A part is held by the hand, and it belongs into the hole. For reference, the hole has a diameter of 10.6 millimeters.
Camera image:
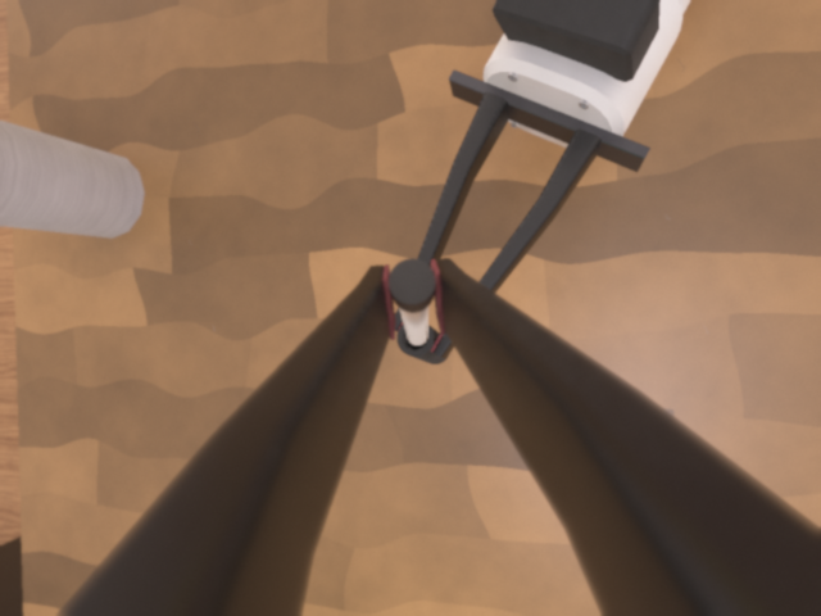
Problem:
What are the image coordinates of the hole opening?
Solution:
(415, 337)
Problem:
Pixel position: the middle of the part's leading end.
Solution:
(417, 335)
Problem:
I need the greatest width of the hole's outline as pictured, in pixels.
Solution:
24
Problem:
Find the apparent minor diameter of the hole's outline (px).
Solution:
23
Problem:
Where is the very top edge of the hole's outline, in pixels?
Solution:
(415, 325)
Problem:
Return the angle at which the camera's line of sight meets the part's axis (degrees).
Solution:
7
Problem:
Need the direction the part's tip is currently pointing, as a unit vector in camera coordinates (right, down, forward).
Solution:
[0.01, 0.19, 0.98]
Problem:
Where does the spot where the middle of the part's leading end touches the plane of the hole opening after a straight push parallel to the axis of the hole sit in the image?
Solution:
(419, 336)
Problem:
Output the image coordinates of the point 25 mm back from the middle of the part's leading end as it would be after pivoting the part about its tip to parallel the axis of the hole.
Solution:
(405, 327)
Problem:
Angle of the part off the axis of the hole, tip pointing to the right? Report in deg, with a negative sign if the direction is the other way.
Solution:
-10
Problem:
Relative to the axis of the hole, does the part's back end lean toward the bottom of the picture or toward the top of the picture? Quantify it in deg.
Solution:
0 degrees
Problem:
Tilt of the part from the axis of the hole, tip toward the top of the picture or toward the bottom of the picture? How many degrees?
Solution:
0 degrees
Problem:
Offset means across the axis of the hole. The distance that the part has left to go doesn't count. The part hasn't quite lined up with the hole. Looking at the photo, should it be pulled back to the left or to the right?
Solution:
It should be pulled back to the left.
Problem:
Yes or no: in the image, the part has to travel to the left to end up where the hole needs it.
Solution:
Yes
